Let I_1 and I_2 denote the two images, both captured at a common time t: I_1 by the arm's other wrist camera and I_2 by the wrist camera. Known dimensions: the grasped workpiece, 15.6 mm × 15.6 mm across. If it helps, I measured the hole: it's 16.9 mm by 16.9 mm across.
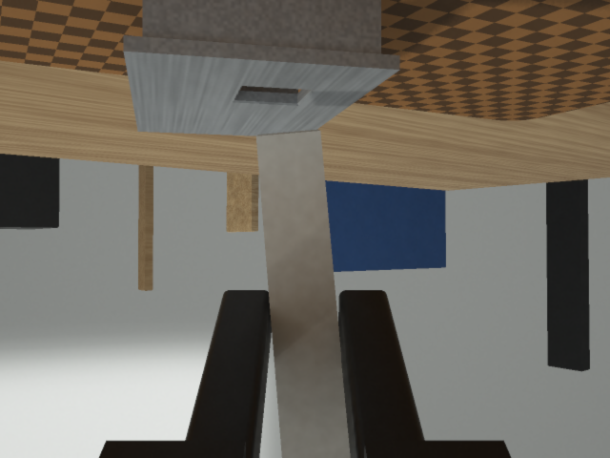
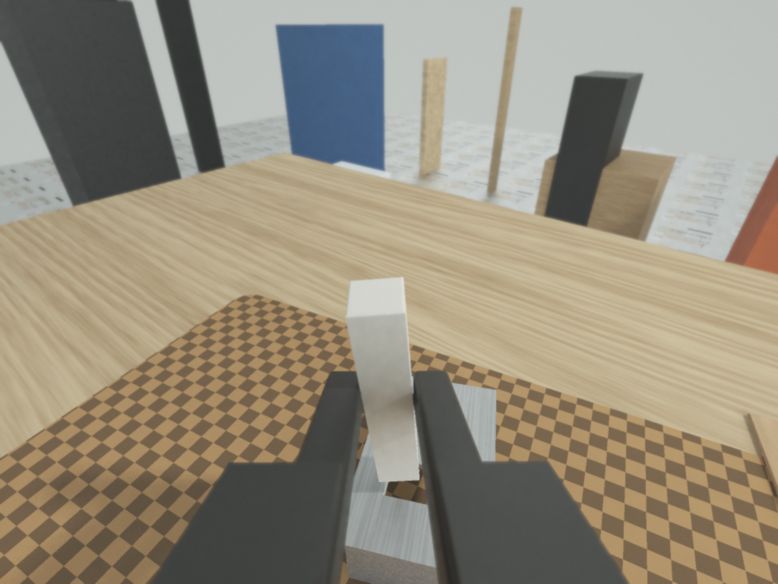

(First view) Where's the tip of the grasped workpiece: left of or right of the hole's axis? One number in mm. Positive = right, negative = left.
4.3
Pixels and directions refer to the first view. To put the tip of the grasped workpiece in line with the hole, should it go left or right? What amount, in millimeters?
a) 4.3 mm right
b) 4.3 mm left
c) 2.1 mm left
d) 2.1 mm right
b
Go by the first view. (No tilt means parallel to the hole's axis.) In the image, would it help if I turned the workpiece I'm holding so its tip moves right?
Yes
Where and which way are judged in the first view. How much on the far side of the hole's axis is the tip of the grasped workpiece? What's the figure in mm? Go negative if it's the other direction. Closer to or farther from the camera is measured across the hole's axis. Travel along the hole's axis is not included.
0.3
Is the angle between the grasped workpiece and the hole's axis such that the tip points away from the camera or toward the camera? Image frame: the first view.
Away
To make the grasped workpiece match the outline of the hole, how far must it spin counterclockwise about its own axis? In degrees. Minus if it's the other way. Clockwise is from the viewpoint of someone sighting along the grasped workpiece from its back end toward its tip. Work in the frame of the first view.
-13
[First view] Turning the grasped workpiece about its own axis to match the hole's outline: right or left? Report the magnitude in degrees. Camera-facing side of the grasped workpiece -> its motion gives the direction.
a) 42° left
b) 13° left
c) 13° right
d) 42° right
c
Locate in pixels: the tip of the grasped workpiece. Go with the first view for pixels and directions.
(289, 139)
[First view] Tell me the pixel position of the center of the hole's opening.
(272, 96)
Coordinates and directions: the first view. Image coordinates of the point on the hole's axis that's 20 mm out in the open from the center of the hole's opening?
(271, 175)
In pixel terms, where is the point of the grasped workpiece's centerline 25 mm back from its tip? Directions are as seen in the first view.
(297, 237)
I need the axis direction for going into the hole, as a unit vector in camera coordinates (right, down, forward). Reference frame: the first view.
[0.00, -1.00, 0.02]
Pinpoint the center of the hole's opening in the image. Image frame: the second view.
(408, 479)
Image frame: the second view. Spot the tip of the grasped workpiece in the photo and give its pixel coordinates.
(398, 462)
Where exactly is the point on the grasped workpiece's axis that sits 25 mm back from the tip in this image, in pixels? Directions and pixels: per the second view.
(393, 425)
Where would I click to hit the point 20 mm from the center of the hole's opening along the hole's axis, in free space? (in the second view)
(410, 449)
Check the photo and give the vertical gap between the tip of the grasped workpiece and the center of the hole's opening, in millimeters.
10.9
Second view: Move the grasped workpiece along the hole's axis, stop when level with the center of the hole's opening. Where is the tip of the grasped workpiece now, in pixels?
(398, 478)
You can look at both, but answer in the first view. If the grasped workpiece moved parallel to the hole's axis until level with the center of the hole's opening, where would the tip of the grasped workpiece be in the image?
(289, 96)
